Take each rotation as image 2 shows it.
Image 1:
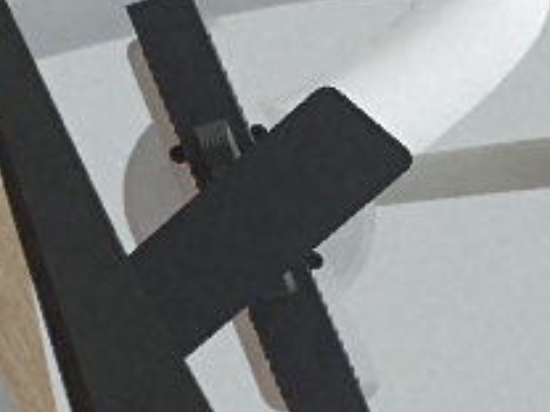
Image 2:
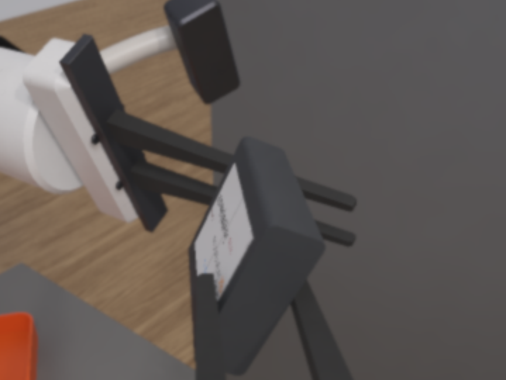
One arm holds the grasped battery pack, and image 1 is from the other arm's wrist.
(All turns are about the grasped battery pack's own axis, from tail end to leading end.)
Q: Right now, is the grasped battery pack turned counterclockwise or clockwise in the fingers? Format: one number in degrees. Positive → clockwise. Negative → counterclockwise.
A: 25.7
